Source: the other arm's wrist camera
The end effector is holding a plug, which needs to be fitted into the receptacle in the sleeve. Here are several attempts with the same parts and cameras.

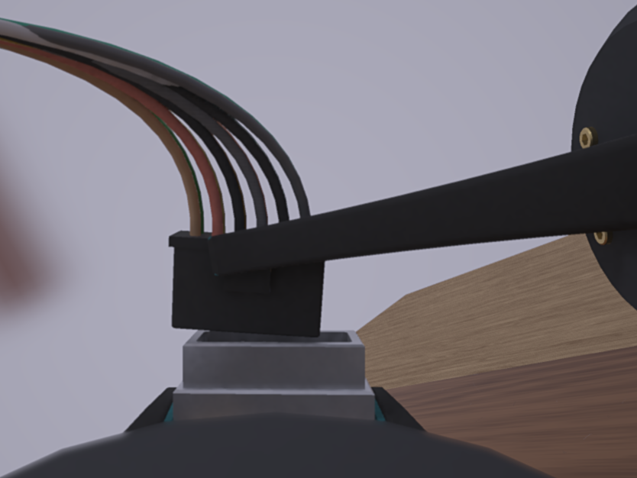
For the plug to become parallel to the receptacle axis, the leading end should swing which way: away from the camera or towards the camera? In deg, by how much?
6° towards

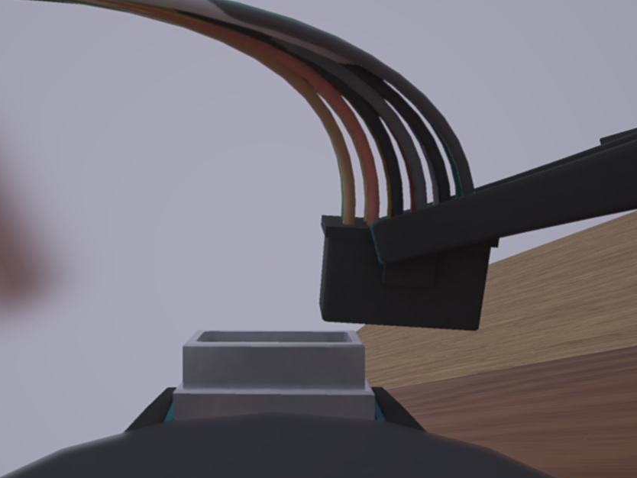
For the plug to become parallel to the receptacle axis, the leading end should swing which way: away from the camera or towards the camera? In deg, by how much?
11° towards

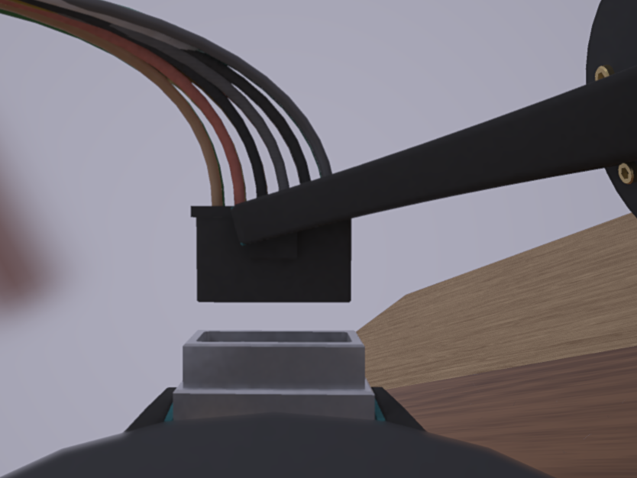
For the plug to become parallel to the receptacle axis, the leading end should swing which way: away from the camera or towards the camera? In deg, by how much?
0°
